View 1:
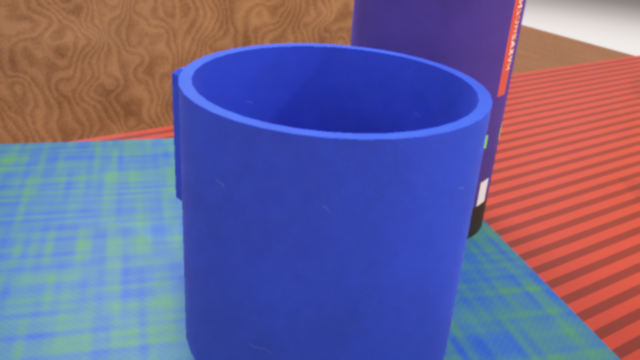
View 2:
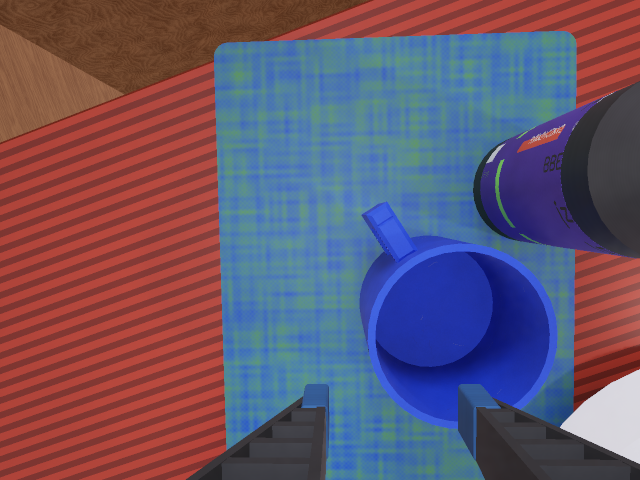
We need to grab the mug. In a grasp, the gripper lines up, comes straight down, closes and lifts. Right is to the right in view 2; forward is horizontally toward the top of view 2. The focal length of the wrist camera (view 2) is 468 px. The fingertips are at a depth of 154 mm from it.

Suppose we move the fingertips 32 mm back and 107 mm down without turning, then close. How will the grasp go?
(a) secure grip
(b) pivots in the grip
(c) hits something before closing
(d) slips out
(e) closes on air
c

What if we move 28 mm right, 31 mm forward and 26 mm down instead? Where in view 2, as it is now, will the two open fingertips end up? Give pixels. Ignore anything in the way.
(405, 301) and (517, 301)

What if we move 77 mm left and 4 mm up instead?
(94, 409) and (221, 409)
